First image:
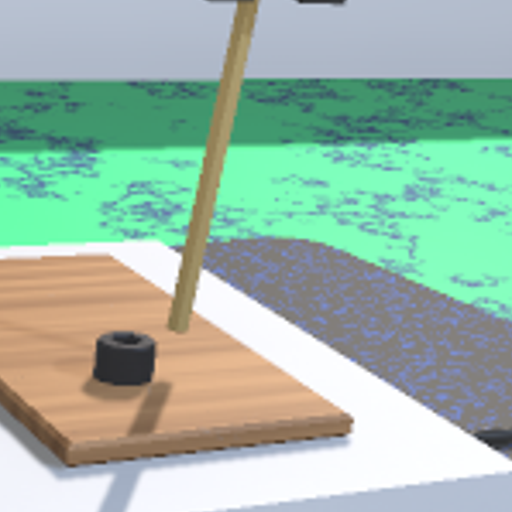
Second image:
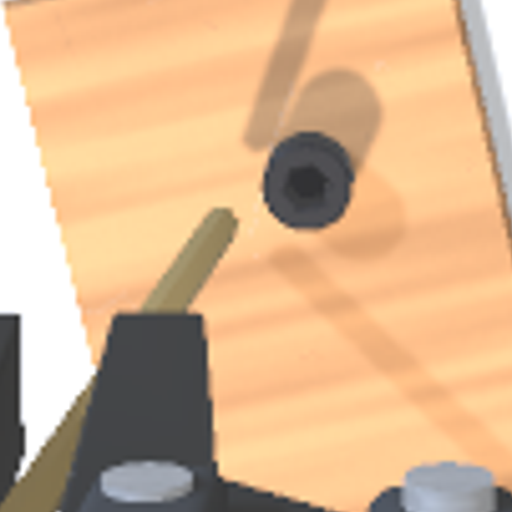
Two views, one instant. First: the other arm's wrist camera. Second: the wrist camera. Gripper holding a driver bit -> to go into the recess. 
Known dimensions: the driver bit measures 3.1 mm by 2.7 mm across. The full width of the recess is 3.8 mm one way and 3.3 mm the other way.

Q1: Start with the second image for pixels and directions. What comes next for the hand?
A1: Swing the driver bit's back end 6° right, pivoting on its tip. Shift the driver bit 7.0 mm right and 2.9 mm up in the image. Then guide it straight in.
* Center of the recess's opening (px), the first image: x=127, y=339
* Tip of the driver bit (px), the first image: x=177, y=330
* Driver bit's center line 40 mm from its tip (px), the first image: x=242, y=28
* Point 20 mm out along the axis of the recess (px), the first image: x=144, y=185
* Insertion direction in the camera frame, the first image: [-0.12, 0.99, 0.05]
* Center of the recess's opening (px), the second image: x=307, y=188
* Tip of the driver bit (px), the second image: x=222, y=223
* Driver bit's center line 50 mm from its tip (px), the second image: x=78, y=436
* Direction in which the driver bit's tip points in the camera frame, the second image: [0.13, -0.15, 0.98]
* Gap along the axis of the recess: 0.3 mm
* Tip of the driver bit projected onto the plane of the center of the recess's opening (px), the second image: x=222, y=222
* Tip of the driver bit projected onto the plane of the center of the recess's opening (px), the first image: x=176, y=332
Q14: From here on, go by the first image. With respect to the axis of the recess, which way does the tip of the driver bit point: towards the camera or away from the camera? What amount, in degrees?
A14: Towards, 3°
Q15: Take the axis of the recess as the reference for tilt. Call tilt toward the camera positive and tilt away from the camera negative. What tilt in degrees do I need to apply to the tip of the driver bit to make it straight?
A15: -3°
